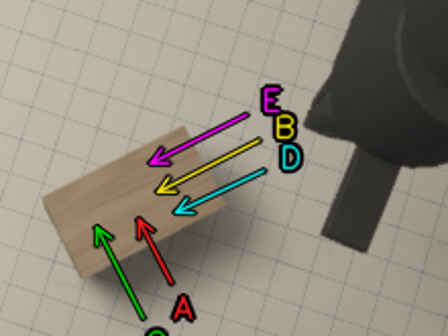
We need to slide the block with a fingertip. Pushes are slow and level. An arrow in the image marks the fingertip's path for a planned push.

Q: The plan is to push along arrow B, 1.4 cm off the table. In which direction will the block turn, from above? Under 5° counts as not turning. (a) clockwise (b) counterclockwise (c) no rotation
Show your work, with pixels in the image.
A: The push goes from [259, 140] to [158, 192].
In the image, it goes mostly left.
The center of mass is at [129, 205]. Projected to the push's height, it's at [126, 208].
The push's line passes through the center of mass.
Pushing left, through the center of mass, slides it with almost no turn.
Answer: c
